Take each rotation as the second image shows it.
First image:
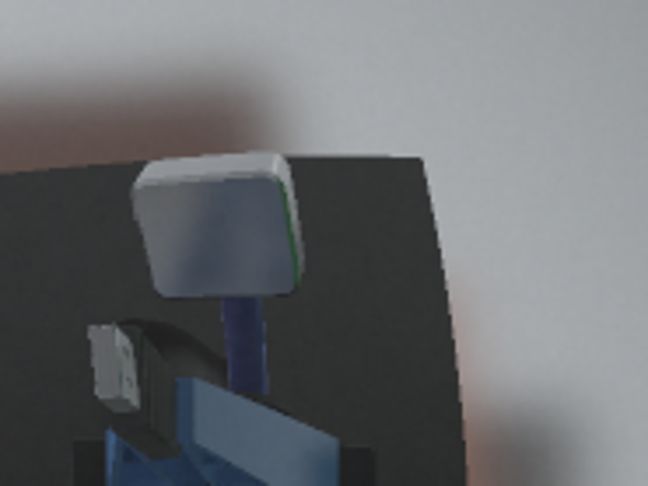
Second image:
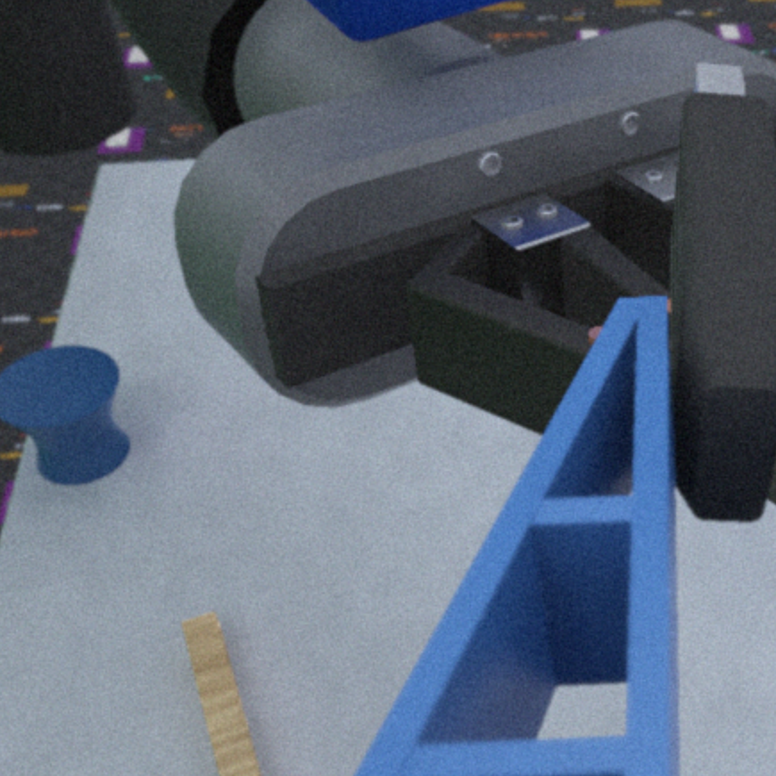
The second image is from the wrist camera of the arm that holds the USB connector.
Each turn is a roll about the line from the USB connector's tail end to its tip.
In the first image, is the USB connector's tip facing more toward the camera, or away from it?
Toward

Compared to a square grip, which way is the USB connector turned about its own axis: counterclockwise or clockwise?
Clockwise
